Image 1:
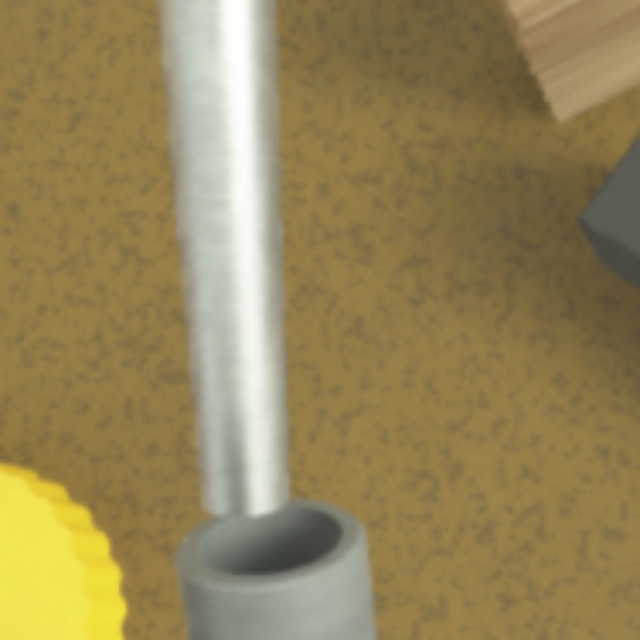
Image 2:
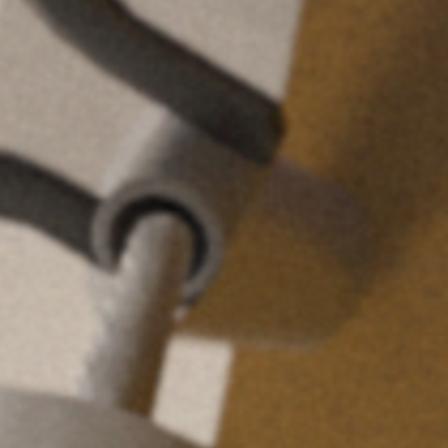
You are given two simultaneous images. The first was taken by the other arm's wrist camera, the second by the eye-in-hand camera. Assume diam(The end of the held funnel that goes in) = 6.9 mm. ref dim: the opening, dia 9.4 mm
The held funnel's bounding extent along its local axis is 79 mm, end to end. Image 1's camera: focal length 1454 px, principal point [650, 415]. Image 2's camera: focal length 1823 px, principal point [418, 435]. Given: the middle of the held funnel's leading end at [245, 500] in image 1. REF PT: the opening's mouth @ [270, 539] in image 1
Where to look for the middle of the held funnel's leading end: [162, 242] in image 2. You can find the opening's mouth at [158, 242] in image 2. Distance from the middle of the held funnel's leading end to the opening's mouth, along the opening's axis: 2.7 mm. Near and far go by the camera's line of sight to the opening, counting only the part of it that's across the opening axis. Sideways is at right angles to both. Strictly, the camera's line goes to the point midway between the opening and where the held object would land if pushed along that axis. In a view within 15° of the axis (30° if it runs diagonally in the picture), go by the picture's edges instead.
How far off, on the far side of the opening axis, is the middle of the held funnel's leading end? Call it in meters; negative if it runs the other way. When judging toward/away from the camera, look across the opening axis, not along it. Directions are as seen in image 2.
-0.0015

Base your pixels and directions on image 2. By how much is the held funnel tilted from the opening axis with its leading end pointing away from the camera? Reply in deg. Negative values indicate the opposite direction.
-2

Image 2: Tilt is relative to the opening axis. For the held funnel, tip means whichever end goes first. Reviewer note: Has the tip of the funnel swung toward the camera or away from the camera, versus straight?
The tip has swung 2° toward the camera.

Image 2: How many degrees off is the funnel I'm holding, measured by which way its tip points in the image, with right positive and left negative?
-6°

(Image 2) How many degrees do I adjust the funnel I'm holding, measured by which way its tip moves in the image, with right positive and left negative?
6°

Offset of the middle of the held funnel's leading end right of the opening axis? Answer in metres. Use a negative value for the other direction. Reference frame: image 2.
0.0003

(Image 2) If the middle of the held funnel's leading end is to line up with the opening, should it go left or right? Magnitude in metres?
Left, 0.0003 m

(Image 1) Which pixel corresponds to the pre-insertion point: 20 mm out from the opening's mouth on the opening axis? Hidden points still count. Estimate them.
[231, 247]

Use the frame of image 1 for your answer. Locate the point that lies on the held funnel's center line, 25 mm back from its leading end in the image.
[223, 111]

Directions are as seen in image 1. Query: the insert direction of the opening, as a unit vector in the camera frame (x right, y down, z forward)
[0.01, 0.91, 0.41]

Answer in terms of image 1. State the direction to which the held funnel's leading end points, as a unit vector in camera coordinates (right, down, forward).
[-0.03, 0.95, 0.32]

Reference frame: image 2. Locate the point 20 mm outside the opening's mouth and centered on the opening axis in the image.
[105, 332]

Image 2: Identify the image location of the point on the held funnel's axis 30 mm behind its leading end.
[108, 418]

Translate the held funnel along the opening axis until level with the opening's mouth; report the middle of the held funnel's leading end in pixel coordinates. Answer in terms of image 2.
[168, 231]

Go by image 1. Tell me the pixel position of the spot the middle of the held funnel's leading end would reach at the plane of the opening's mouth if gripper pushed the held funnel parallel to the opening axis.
[250, 536]
